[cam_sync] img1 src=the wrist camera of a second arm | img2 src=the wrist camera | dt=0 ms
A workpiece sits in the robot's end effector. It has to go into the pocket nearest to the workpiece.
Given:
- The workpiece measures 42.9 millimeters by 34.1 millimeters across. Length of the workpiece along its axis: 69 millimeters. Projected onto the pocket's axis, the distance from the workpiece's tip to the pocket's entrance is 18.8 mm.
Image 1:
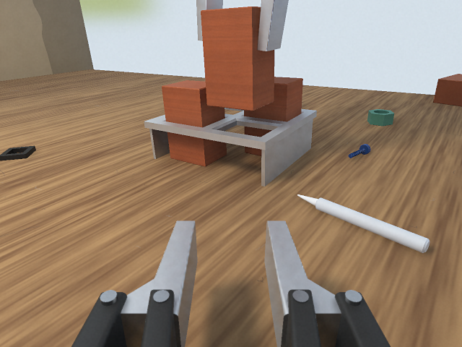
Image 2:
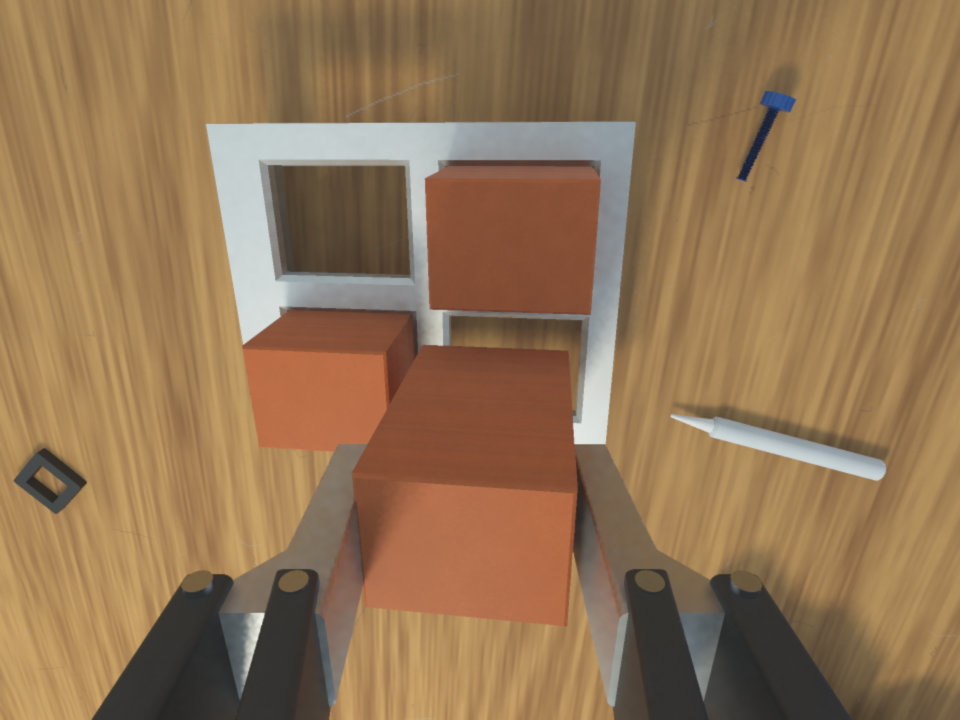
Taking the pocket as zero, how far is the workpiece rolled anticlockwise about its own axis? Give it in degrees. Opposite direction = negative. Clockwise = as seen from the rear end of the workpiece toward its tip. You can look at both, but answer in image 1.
0.0

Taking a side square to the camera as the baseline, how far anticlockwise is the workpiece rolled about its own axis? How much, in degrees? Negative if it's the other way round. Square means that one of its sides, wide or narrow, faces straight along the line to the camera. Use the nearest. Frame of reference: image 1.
-32.5

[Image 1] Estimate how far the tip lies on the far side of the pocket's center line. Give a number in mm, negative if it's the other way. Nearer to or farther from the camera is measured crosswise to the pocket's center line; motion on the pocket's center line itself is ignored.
0.9

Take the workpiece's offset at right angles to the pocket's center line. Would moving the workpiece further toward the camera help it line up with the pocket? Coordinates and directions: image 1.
Yes
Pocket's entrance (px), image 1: (247,126)
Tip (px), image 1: (240,104)
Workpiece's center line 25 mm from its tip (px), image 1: (239,72)
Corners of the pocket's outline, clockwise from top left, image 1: (213,128), (236,118), (279,124), (259,136)
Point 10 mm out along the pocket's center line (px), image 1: (246,114)
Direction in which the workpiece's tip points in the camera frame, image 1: [0.04, 0.91, 0.42]
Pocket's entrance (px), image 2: (513,369)
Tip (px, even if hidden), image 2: (494,398)
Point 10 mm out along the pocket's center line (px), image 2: (511,381)
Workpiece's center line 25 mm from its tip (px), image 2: (485,440)
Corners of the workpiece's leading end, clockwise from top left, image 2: (425,346), (565,351), (560,448), (429,440)
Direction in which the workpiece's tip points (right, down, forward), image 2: [0.13, -0.38, 0.91]
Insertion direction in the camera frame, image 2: [0.13, -0.38, 0.91]
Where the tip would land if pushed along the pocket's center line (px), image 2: (499,373)
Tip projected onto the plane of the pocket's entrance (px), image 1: (241,126)

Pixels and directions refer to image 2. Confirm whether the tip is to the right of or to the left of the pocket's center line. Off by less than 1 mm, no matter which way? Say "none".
Left

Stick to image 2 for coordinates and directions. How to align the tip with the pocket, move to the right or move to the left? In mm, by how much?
Right, 4.4 mm
